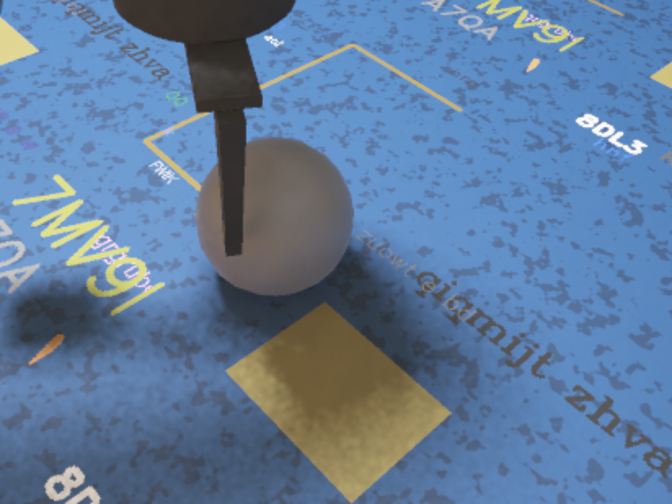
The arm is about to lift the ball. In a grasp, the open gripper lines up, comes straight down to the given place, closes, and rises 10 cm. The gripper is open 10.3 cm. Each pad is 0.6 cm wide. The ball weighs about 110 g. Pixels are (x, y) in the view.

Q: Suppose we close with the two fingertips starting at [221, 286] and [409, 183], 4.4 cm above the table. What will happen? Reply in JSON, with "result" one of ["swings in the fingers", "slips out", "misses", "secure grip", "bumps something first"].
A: {"result": "slips out"}
